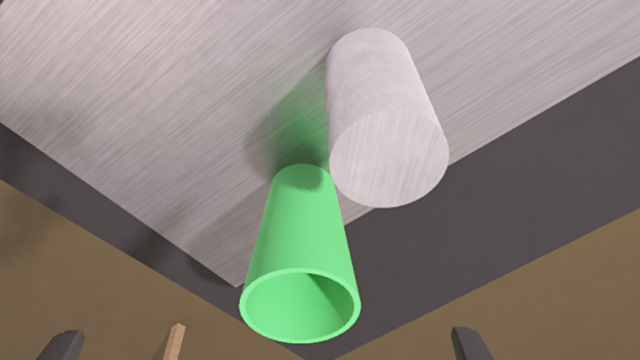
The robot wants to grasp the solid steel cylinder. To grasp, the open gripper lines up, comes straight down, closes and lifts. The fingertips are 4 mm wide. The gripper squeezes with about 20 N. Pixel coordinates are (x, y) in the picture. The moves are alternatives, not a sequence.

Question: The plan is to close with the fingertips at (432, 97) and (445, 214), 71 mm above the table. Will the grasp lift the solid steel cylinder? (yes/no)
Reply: no

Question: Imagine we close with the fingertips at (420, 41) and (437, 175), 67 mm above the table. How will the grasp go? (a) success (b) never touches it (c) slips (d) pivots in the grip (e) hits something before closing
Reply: c
